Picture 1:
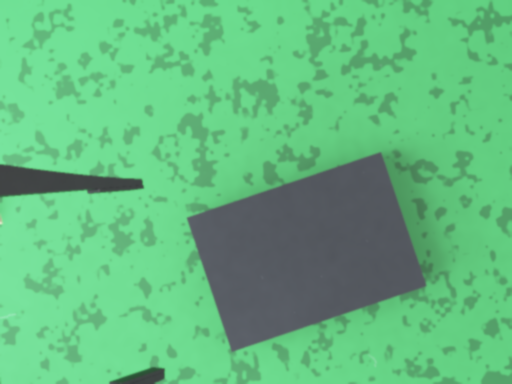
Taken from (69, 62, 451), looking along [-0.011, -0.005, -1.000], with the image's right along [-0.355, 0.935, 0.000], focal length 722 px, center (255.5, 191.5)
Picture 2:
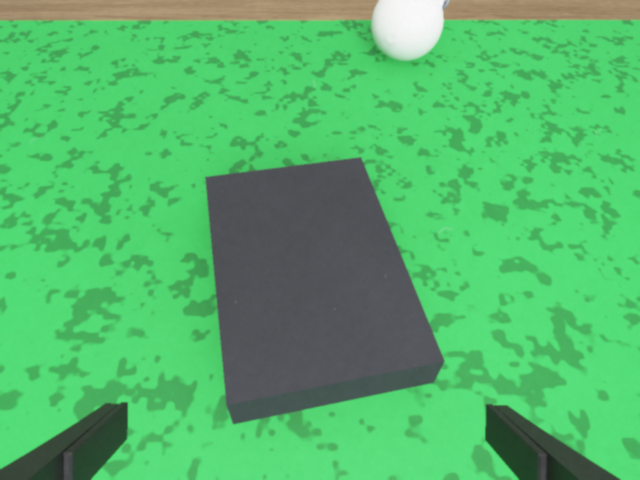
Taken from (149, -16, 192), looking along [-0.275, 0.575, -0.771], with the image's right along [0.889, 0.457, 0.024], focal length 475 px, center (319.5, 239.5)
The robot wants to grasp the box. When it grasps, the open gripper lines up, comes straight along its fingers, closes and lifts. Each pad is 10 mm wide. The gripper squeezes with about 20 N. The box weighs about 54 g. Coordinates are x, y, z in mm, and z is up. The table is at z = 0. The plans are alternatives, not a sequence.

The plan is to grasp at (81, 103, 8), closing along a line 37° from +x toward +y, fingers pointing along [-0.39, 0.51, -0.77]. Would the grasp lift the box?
Yes.

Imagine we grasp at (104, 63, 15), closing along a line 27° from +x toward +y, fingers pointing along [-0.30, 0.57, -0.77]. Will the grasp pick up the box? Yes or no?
No

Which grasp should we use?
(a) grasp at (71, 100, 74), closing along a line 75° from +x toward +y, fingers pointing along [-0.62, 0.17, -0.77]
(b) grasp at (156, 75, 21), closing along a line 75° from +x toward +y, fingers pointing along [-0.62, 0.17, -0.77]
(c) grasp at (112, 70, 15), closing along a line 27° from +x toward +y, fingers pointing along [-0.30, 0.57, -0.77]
(c)

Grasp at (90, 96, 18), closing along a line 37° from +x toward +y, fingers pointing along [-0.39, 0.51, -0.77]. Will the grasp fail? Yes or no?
No

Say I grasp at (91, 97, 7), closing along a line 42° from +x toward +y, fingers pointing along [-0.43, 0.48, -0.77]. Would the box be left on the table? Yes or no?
No
